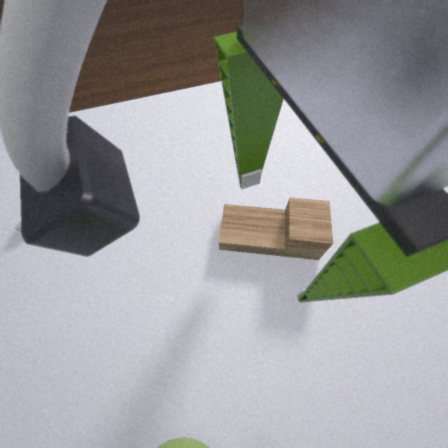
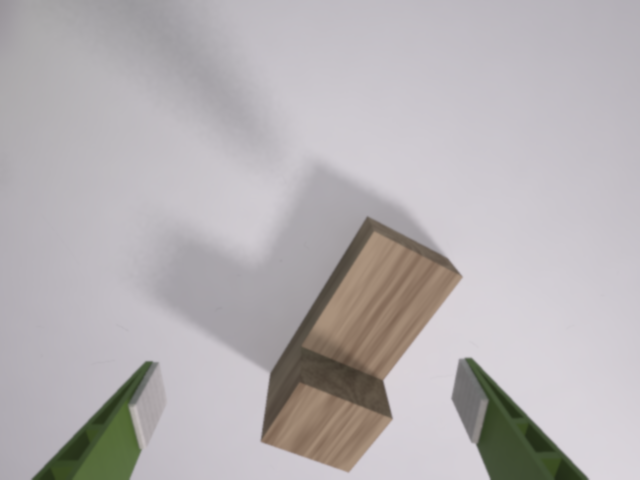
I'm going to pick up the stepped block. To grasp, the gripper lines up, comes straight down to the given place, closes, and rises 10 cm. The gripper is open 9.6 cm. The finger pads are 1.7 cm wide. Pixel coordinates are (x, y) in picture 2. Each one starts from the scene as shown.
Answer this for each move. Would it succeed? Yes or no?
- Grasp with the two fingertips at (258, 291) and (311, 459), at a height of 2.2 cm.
No
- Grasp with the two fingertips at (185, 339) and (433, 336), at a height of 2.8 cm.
No
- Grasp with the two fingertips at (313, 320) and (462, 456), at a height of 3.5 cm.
No
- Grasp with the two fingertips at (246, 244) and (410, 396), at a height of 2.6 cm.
No
